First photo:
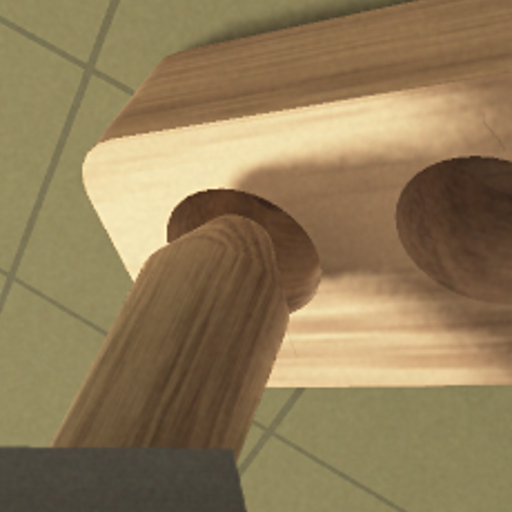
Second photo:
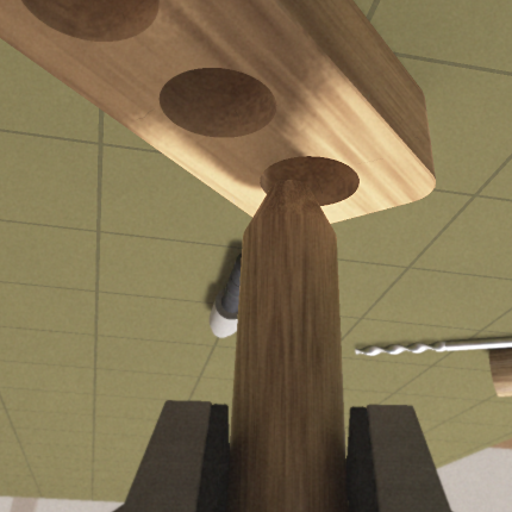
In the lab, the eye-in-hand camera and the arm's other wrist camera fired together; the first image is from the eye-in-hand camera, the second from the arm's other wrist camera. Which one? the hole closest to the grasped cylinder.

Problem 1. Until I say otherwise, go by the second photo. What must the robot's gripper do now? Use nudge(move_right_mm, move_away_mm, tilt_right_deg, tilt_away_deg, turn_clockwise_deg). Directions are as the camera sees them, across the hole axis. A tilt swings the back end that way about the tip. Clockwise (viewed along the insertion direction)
nudge(3.2, -0.1, 0, 4, 0)
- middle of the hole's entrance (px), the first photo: (241, 254)
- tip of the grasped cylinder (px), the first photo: (238, 241)
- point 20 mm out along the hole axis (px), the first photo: (165, 387)
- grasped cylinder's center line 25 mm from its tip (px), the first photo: (157, 424)
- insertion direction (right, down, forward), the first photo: [0.47, -0.57, 0.68]
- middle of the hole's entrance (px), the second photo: (309, 182)
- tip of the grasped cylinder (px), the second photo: (290, 191)
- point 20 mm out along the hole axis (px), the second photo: (309, 298)
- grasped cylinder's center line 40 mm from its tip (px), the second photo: (287, 454)
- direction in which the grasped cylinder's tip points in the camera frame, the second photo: [0.01, -0.74, 0.67]
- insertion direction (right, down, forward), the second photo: [0.02, -0.79, 0.62]
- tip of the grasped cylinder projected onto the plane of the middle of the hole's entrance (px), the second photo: (290, 183)
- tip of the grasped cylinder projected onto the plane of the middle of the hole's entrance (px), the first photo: (244, 231)
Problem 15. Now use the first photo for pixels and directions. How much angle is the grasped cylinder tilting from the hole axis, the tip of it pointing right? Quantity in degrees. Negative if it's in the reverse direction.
-4
